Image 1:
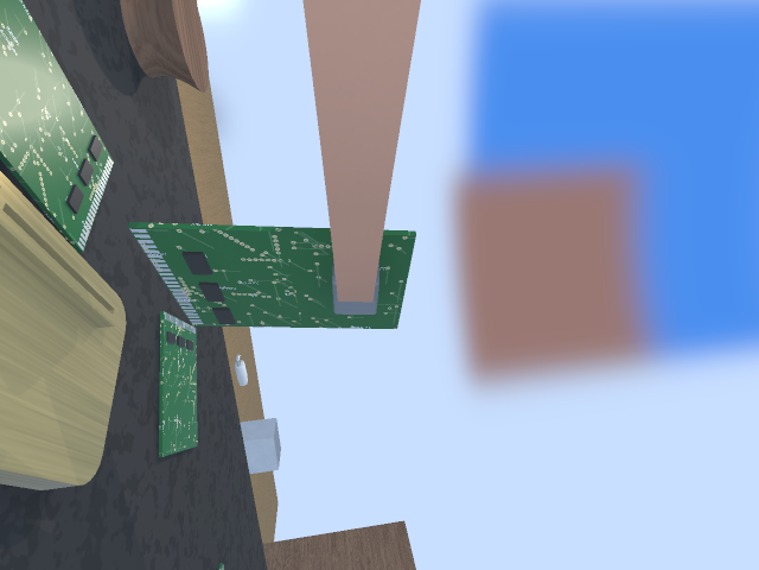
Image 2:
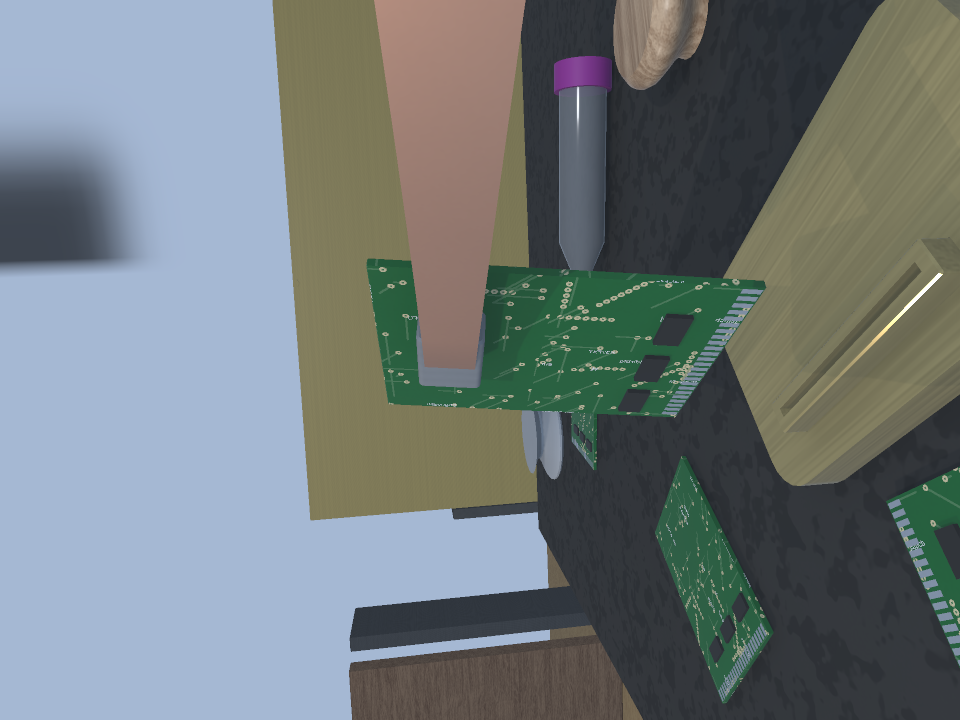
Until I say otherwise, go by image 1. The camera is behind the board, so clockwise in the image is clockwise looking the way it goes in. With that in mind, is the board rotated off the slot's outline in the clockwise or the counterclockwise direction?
It's rotated off in the clockwise direction.

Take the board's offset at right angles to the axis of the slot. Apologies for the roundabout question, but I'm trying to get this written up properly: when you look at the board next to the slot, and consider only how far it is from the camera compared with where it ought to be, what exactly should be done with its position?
Move it closer to the camera

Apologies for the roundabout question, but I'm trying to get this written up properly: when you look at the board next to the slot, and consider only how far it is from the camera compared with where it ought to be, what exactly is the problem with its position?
It's too far from the camera

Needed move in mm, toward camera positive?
2.5 mm

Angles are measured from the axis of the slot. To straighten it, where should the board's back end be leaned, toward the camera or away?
It should be leaned away from the camera.

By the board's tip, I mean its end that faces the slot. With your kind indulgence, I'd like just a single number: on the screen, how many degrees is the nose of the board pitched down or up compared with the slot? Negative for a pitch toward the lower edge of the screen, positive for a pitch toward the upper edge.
+6°

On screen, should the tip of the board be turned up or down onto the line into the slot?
down

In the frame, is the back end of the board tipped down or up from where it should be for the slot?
down

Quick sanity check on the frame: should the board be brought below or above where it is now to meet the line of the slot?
Above

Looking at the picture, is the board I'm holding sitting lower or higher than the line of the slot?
lower

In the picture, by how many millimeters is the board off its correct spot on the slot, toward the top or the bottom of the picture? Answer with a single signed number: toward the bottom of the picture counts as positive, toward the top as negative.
+5.9 mm
